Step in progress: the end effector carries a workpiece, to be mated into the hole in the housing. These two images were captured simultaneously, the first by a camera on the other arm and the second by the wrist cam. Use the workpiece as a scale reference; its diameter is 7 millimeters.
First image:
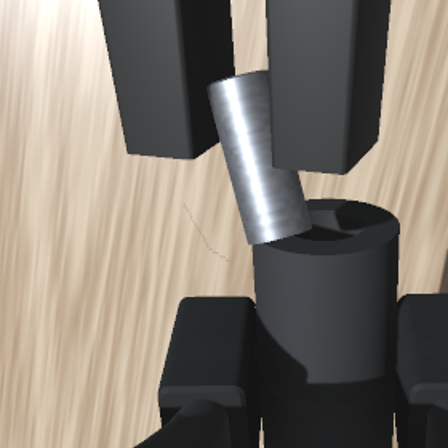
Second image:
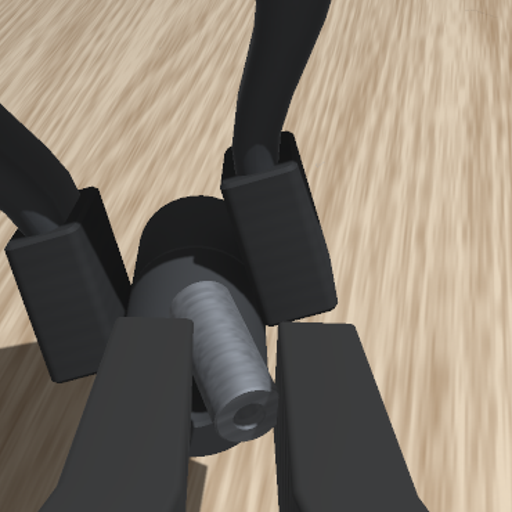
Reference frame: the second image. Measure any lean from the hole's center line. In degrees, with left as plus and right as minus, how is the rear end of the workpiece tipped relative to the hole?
-19°
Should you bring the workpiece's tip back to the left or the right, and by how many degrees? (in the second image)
The right, 19°
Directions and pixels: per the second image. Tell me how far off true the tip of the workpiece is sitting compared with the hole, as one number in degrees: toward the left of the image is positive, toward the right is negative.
19°
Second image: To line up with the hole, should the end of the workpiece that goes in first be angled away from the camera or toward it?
away
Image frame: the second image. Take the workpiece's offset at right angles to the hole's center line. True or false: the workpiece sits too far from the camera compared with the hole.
False
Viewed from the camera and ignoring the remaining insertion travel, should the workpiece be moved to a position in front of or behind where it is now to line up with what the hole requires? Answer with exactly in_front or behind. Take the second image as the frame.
behind
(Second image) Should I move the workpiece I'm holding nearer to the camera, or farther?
I should move it farther.
